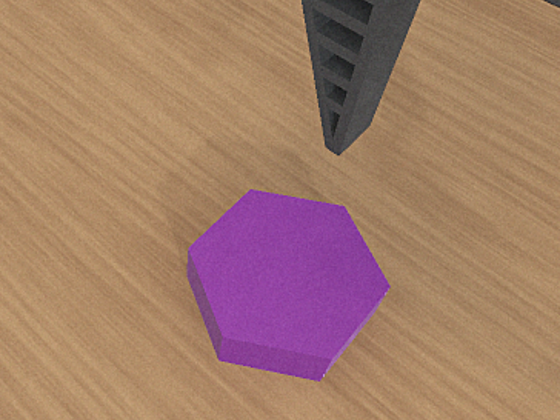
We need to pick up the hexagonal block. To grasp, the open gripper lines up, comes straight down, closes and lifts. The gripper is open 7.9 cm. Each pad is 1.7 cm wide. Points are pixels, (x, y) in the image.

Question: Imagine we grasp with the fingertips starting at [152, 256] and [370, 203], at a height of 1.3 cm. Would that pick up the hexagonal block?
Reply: Yes.
